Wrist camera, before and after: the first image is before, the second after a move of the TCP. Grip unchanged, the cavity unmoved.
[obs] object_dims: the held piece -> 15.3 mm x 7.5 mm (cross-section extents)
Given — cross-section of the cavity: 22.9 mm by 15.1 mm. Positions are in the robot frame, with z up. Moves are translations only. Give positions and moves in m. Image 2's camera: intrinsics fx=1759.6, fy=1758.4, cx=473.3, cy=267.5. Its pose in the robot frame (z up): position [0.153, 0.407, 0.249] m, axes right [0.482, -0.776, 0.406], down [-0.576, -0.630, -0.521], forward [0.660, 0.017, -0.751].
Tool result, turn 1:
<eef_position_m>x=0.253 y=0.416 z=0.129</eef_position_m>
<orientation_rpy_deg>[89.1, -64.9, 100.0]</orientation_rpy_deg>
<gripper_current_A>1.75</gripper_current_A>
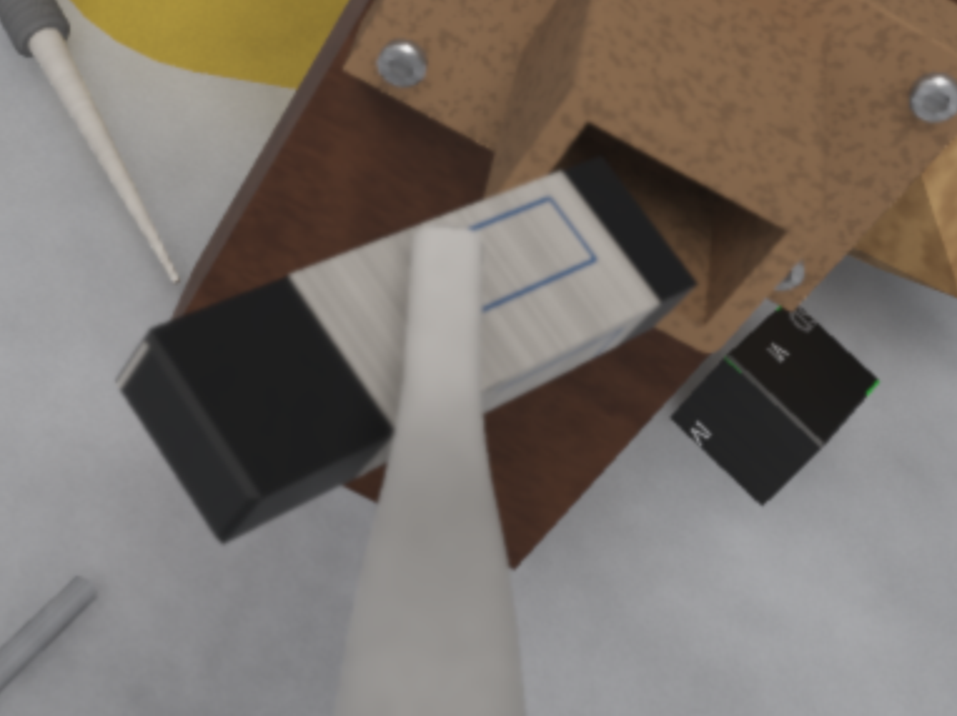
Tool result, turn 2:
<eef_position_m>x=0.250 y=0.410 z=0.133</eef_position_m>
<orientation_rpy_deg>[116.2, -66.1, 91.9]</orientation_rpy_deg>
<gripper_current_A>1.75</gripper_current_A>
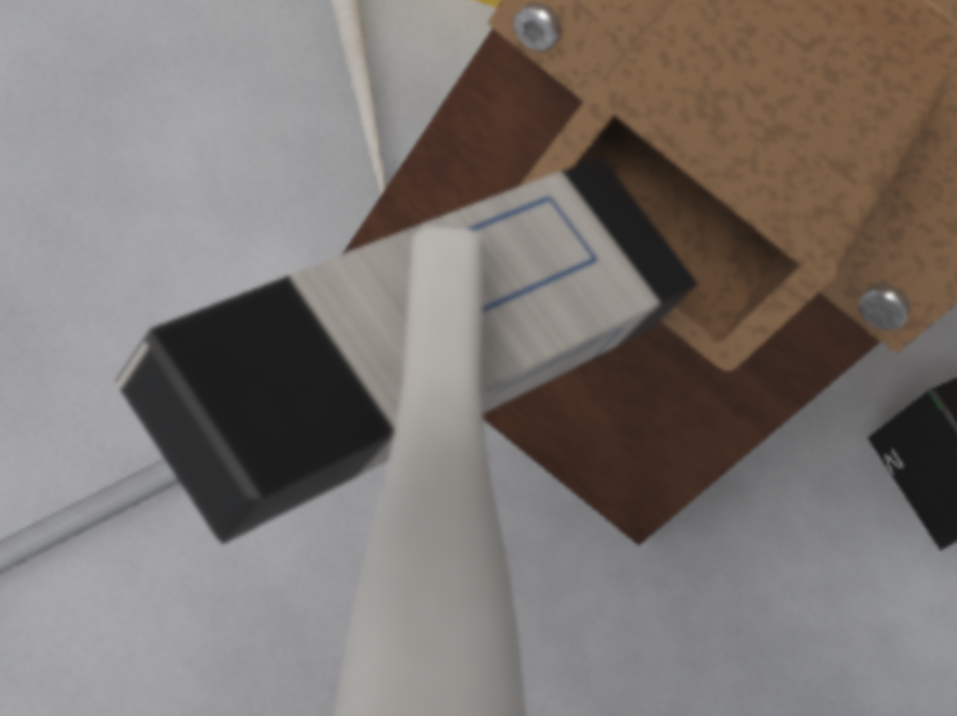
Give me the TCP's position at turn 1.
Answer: x=0.253 y=0.416 z=0.129

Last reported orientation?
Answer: [116.2, -66.1, 91.9]

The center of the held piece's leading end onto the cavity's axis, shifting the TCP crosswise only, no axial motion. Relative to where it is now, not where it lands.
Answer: x=0.000 y=-0.003 z=-0.002
